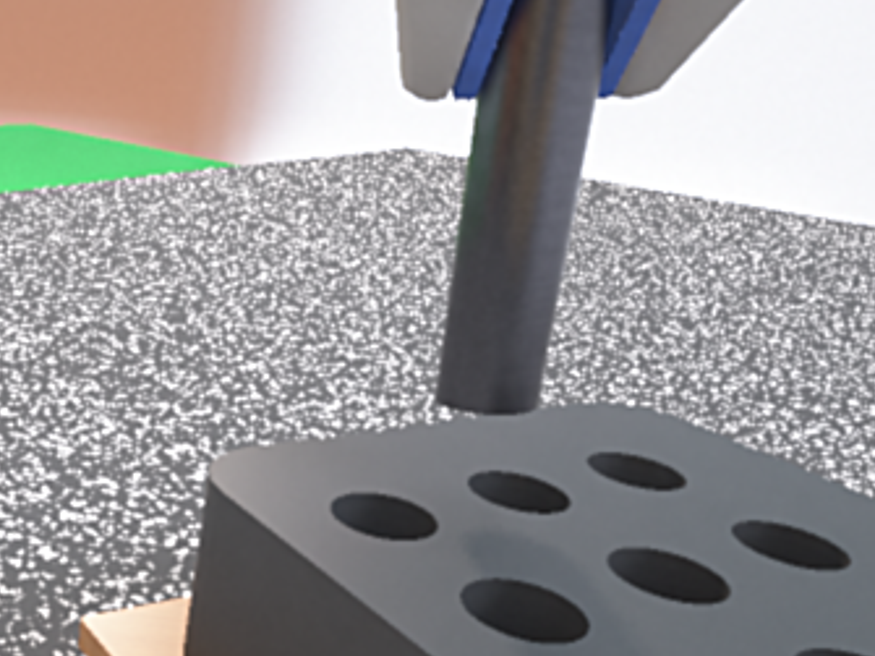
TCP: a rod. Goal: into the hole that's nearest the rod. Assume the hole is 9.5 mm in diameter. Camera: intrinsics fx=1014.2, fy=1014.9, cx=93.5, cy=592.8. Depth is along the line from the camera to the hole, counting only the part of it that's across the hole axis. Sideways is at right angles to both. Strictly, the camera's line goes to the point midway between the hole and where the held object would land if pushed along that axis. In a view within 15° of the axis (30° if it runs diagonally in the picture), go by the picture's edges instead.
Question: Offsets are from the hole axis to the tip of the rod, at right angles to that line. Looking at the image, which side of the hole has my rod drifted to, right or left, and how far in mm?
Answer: Left, 5.2 mm
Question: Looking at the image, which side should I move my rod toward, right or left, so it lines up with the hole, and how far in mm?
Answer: Right, 5.2 mm
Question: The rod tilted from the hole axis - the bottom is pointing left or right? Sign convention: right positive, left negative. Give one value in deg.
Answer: 6.2
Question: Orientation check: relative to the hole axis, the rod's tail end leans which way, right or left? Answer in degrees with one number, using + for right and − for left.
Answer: -6.2
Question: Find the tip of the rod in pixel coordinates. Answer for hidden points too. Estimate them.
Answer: [485, 400]
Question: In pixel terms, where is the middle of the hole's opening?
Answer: [518, 491]
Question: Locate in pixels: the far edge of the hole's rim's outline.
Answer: [522, 474]
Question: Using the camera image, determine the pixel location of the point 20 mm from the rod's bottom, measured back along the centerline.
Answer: [523, 168]
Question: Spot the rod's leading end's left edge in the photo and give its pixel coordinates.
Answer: [433, 395]
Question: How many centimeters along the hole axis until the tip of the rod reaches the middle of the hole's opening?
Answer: 0.80 cm
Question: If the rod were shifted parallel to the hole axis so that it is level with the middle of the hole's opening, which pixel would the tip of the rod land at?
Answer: [462, 479]
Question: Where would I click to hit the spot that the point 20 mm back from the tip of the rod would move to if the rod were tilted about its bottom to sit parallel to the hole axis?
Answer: [550, 171]
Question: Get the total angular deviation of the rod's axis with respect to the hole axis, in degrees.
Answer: 6.4
